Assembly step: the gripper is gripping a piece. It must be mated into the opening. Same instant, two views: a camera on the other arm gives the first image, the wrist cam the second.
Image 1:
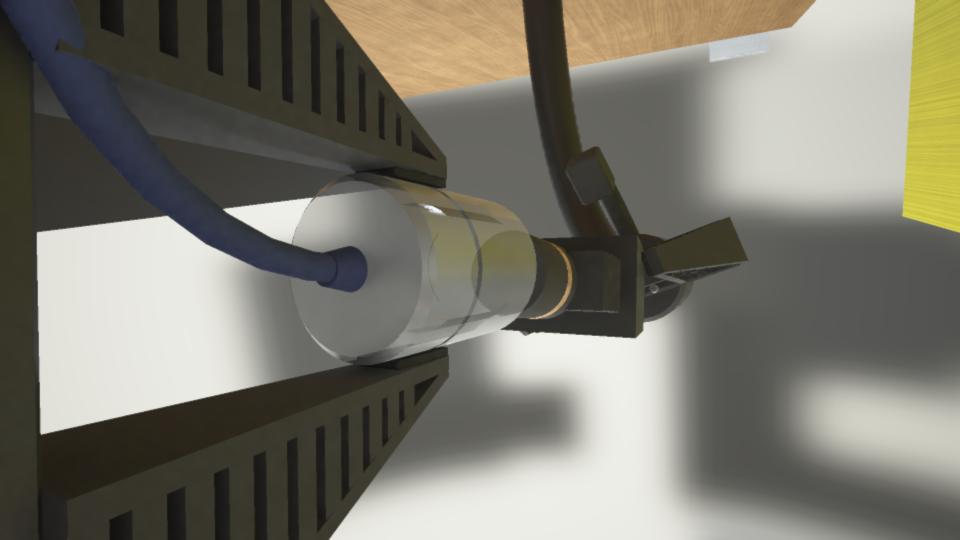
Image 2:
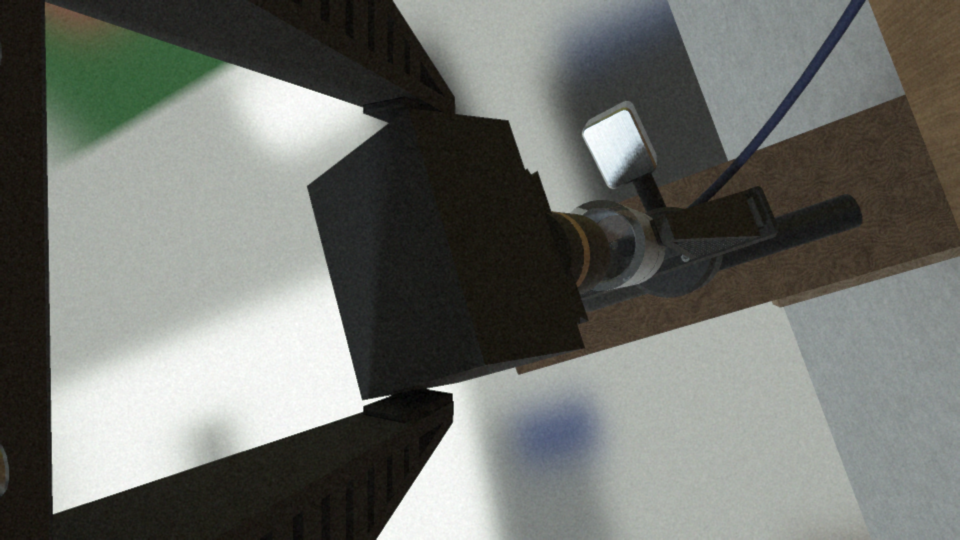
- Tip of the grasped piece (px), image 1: (507, 273)
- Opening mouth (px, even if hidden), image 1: (473, 266)
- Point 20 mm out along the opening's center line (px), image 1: (506, 266)
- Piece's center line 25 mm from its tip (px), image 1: (537, 279)
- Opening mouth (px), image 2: (598, 245)
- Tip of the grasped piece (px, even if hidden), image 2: (572, 254)
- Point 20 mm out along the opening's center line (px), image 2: (582, 244)
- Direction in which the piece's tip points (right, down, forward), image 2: [0.59, -0.05, 0.81]
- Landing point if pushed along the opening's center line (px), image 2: (595, 255)
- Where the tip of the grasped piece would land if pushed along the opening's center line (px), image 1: (463, 275)
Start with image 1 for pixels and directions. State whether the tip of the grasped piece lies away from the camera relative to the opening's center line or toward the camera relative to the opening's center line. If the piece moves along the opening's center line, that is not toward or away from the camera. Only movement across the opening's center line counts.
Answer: Away
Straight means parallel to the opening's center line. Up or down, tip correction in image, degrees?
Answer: Down 7°
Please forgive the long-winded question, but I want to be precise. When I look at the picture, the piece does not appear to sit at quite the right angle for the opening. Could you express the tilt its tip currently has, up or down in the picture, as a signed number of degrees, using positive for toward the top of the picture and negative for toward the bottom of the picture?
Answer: +7°
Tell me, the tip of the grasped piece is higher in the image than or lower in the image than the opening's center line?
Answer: Lower
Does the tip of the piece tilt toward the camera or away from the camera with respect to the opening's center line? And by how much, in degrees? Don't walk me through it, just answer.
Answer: 0°
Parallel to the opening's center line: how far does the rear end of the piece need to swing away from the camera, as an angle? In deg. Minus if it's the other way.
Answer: 0
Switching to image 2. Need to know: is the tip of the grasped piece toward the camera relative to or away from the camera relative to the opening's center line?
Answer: Away
